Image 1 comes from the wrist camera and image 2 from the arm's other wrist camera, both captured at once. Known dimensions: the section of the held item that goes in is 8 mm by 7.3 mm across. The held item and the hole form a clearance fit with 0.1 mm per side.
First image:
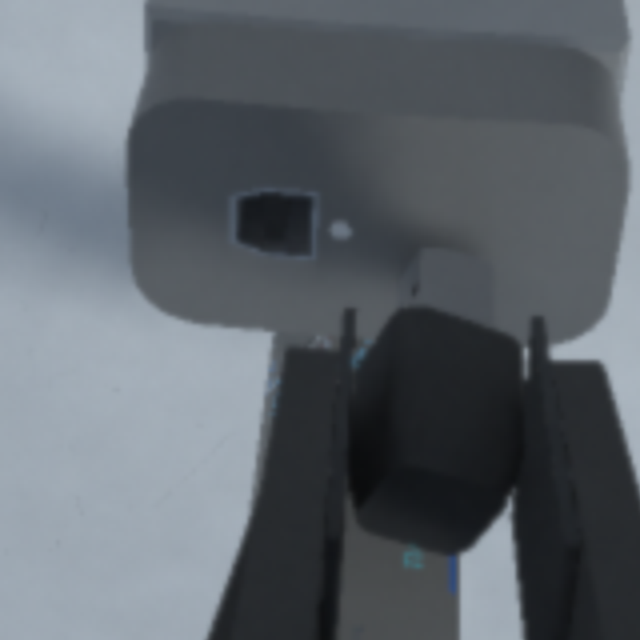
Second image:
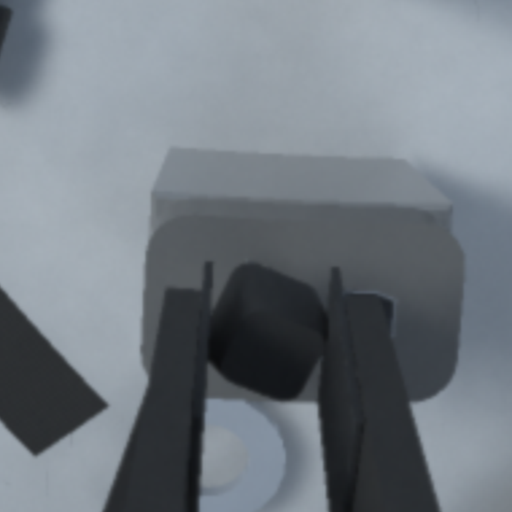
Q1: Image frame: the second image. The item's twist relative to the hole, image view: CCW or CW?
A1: CW
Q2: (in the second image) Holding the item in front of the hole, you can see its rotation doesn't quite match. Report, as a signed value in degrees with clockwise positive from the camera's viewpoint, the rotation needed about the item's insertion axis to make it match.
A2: -22 degrees
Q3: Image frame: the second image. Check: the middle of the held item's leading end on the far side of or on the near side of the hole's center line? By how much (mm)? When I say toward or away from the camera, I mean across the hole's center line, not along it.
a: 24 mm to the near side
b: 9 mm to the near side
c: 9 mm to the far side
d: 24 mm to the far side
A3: b
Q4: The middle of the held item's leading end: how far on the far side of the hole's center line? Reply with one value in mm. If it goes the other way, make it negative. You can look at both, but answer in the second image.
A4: -9
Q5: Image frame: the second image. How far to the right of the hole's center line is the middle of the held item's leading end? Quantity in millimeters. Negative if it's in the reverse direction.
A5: -15
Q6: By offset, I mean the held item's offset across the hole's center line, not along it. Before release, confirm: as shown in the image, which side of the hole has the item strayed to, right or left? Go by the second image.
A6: Left
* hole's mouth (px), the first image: [273, 223]
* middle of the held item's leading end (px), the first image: [443, 276]
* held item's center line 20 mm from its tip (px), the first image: [435, 421]
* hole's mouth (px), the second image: [368, 318]
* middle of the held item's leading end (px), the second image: [258, 289]
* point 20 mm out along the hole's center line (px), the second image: [386, 360]
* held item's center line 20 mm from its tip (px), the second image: [266, 330]
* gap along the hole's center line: 1 mm
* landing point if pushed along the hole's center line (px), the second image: [258, 287]
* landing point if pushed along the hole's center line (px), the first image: [443, 267]
